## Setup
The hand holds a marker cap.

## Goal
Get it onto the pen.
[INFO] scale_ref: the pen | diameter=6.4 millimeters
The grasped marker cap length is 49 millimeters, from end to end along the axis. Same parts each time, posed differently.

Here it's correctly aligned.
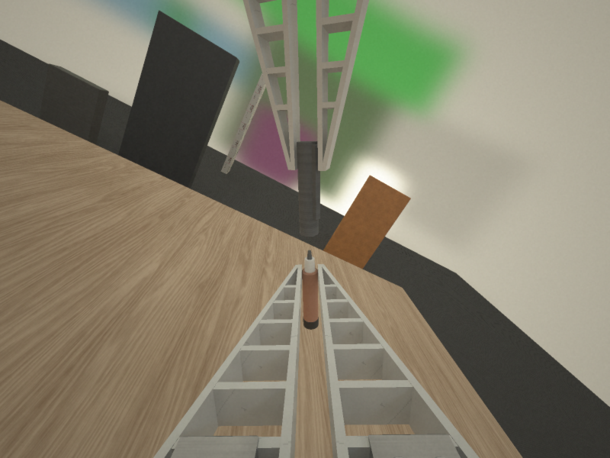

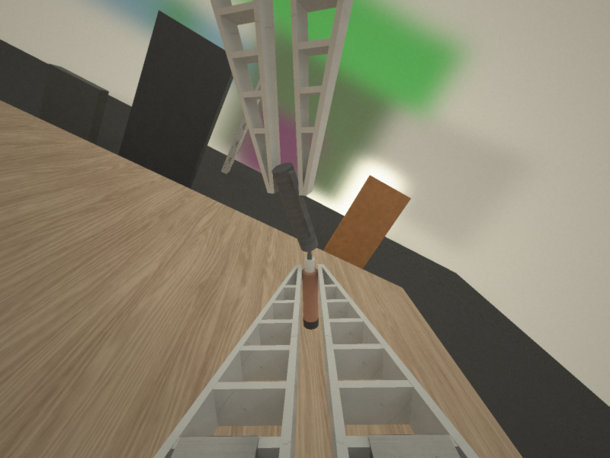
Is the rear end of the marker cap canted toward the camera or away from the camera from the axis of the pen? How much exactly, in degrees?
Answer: Toward, 13°

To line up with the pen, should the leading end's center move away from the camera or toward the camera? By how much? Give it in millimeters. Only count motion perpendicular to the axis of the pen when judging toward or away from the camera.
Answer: 0 mm
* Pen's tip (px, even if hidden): [309, 250]
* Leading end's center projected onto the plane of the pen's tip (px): [309, 250]

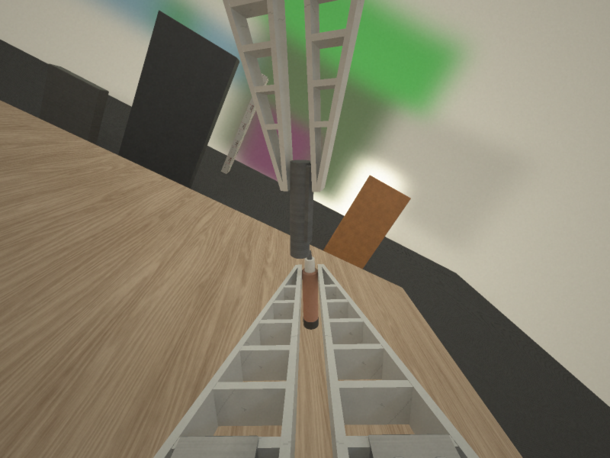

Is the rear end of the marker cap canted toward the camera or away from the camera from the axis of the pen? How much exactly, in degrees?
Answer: Toward, 1°

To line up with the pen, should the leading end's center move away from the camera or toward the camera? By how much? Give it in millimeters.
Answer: Away, 10 mm
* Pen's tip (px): [309, 250]
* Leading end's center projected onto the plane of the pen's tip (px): [299, 259]

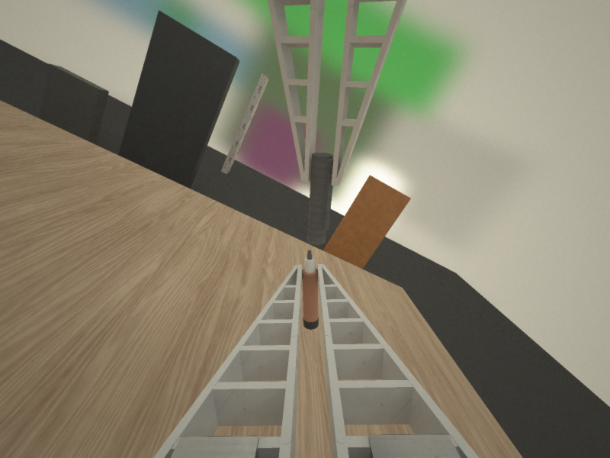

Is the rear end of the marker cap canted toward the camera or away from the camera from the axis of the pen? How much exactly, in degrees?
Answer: Toward, 6°

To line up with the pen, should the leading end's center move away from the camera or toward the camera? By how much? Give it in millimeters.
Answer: Toward, 3 mm
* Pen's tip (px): [309, 250]
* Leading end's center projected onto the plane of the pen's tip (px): [316, 248]

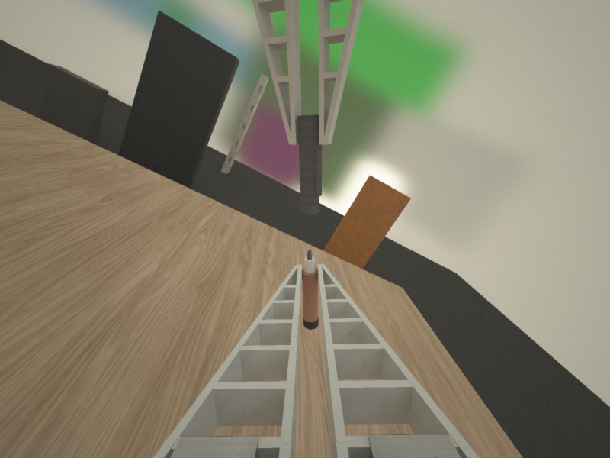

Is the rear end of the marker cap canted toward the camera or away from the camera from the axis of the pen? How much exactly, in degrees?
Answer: 0°

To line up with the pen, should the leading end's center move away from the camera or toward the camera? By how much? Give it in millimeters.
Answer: Toward, 3 mm
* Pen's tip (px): [309, 250]
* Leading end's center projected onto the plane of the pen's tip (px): [310, 248]

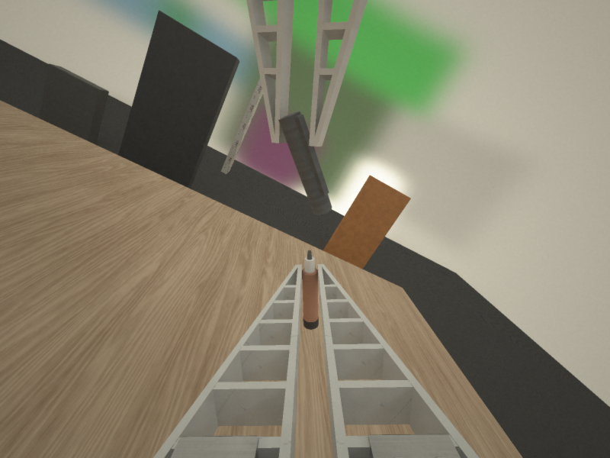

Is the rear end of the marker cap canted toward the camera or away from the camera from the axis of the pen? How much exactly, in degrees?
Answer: Toward, 8°

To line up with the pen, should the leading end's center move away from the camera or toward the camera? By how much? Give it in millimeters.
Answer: Away, 3 mm
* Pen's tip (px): [309, 250]
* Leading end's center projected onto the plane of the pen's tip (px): [322, 253]

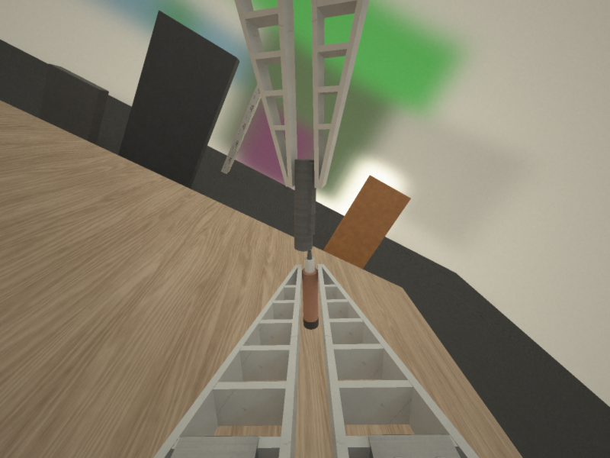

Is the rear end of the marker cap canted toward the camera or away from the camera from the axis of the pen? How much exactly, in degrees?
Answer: Away, 3°

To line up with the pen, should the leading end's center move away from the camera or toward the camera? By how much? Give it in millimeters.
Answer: Away, 1 mm
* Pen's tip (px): [309, 250]
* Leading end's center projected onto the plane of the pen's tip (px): [303, 251]

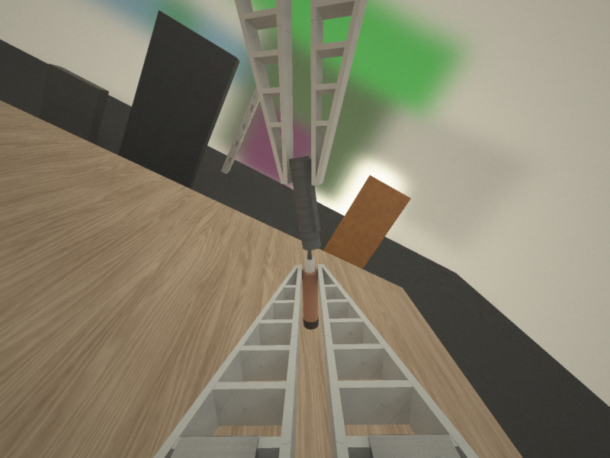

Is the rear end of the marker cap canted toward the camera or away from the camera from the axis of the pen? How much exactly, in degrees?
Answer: Away, 7°

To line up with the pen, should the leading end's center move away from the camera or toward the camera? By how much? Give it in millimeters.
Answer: Away, 3 mm
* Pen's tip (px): [309, 250]
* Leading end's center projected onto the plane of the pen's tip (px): [311, 253]
